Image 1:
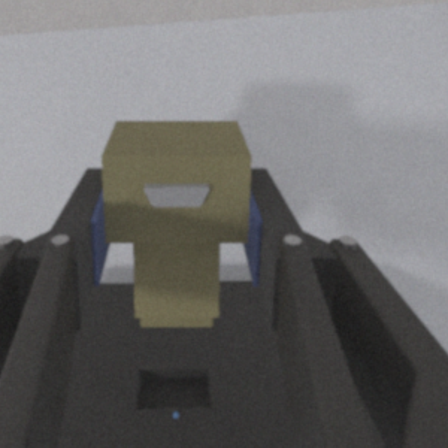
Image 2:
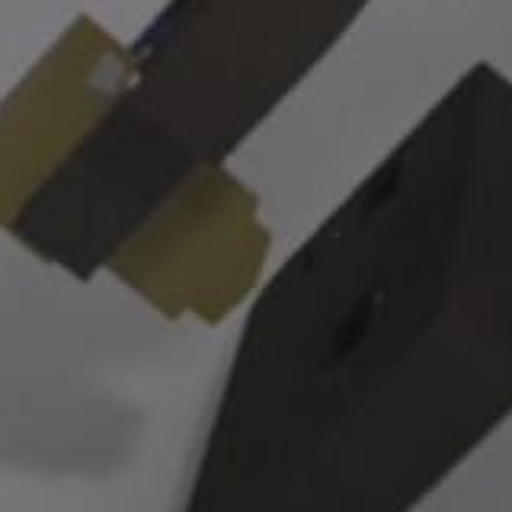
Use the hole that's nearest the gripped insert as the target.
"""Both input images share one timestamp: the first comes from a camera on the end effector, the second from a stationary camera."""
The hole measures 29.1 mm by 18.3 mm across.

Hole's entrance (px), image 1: (174, 385)
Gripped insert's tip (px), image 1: (176, 311)
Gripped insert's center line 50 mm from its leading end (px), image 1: (176, 200)
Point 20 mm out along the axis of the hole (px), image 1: (174, 344)
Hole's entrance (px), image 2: (347, 331)
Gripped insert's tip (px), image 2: (244, 281)
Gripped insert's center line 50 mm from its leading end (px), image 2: (95, 160)
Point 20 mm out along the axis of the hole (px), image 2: (288, 284)
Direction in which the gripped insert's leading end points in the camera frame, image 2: [0.75, 0.63, 0.21]
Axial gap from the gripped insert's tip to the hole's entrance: 29 mm
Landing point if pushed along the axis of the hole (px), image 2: (329, 348)
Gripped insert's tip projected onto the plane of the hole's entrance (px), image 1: (176, 370)
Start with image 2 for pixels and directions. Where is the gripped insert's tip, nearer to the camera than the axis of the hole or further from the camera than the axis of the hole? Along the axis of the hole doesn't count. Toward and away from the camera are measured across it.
Further
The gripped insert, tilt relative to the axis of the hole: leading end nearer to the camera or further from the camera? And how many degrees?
Further, 1°
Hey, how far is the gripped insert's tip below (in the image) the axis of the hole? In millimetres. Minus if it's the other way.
6
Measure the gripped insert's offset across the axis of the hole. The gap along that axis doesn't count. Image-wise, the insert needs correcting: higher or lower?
Higher
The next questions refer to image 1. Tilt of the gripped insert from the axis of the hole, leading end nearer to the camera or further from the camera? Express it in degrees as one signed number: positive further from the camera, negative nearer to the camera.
1
